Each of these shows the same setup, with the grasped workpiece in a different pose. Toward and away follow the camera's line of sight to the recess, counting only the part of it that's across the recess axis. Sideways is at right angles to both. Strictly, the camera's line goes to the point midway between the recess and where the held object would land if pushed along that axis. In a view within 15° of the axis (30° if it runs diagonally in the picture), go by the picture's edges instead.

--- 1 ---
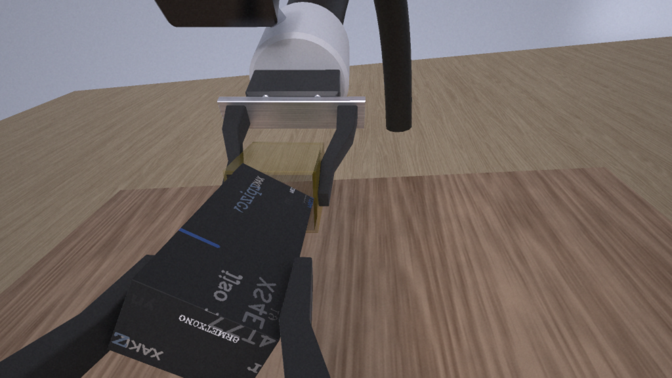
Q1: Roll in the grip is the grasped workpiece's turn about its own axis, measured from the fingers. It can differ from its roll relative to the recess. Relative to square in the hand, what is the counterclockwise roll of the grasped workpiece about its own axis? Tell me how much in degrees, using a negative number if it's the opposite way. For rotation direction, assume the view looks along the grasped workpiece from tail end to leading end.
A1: -29
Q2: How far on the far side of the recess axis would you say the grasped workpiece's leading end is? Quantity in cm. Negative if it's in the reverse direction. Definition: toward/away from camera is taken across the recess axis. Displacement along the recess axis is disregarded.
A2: -0.47
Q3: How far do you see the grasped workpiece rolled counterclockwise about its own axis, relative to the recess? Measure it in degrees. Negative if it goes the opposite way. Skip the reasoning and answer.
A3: -29

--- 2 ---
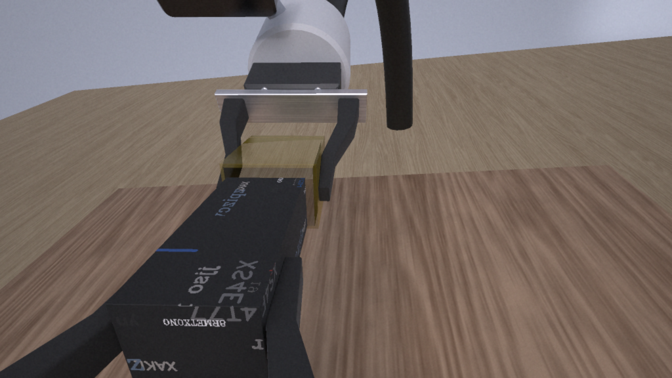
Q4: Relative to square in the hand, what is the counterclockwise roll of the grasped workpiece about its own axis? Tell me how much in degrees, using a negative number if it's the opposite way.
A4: 0
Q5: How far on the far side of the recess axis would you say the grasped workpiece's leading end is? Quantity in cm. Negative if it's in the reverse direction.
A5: 0.00
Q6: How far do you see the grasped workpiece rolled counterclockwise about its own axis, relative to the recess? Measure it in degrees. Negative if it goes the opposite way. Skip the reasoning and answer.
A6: 0

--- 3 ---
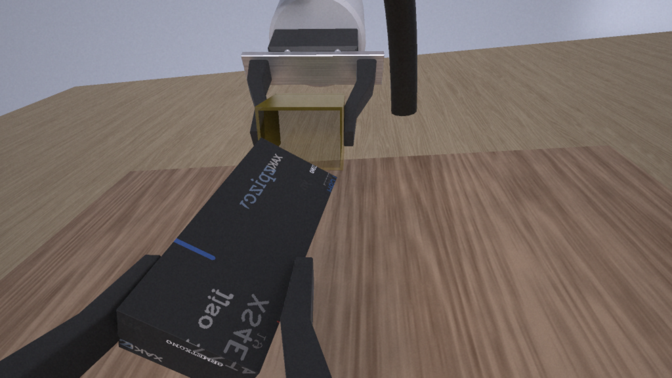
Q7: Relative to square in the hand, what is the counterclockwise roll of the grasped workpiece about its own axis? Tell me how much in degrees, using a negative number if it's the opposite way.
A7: -26
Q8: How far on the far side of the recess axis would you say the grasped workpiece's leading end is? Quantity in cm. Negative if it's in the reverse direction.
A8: 0.70
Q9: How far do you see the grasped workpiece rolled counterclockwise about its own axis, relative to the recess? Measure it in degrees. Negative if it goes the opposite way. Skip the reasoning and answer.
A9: -27

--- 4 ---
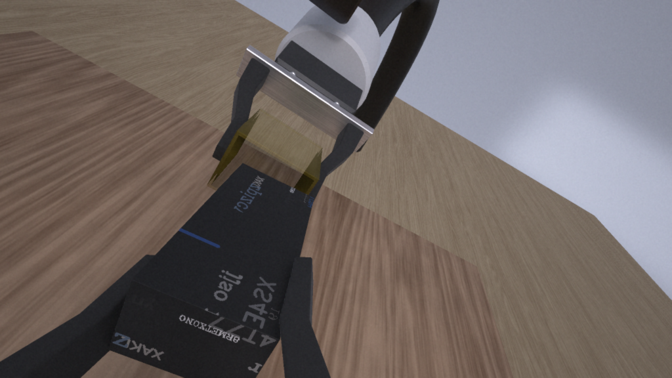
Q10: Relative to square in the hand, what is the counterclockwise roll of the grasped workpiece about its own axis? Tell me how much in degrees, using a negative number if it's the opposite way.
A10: -28
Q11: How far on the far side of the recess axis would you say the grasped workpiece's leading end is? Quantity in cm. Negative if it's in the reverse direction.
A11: 0.15
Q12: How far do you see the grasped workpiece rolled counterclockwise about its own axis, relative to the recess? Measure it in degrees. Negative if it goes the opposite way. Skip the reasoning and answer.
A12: 6

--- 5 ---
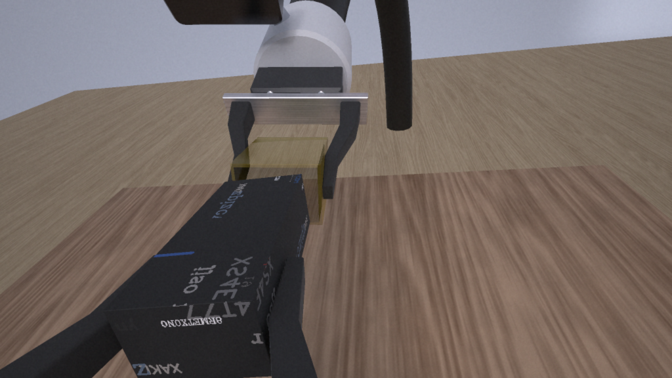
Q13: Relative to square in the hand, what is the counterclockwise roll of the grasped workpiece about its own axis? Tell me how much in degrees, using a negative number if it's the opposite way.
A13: 7
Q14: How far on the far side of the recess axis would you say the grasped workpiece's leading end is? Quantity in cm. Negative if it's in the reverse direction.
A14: -0.24
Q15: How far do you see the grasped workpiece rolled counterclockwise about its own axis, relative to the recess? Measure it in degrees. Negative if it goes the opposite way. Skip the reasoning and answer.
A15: 7

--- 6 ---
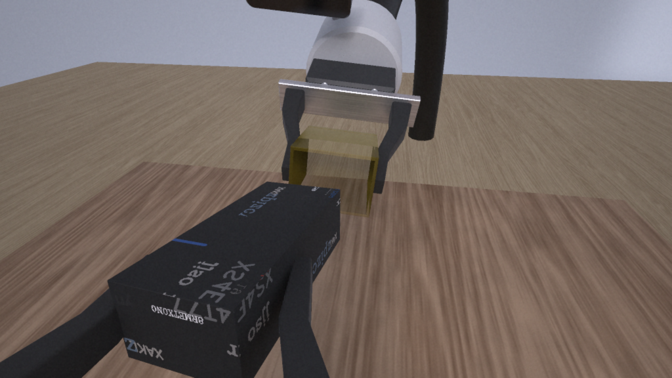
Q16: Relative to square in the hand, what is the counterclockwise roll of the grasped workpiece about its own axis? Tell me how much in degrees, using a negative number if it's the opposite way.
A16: 0
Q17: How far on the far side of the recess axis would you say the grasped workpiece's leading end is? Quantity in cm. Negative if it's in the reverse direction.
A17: 0.75
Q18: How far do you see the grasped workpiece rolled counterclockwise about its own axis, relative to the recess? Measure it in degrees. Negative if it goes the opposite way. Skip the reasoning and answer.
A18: 7

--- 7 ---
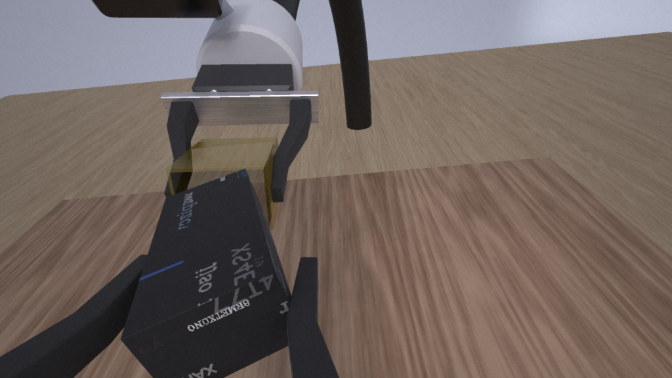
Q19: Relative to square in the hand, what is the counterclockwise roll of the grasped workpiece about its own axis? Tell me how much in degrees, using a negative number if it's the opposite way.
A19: 15
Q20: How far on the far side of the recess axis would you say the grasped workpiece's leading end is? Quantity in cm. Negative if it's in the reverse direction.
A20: -0.01
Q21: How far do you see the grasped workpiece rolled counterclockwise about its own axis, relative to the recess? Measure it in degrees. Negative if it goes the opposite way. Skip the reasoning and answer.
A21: 15

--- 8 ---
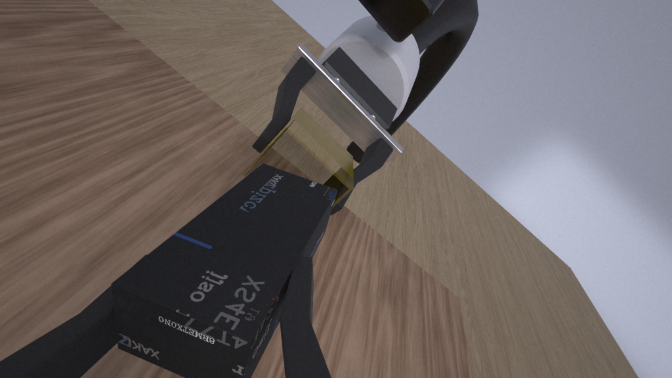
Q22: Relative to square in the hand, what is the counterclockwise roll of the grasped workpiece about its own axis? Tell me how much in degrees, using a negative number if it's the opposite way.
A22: -16
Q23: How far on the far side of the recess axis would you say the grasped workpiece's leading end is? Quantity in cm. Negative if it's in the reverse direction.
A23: 0.23
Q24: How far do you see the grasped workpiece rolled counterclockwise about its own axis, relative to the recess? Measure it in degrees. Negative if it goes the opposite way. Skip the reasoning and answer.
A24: 29
